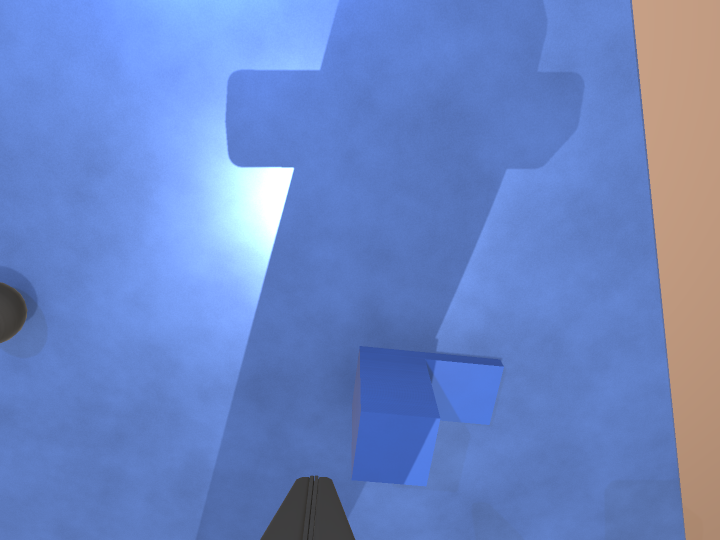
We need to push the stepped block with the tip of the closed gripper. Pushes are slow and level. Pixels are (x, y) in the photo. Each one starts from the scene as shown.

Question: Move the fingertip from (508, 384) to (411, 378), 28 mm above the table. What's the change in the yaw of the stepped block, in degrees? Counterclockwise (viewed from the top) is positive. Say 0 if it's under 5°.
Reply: 30

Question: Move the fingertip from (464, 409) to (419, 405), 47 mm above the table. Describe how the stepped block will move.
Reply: It slides, and turns counterclockwise by about 15° (seen from above).
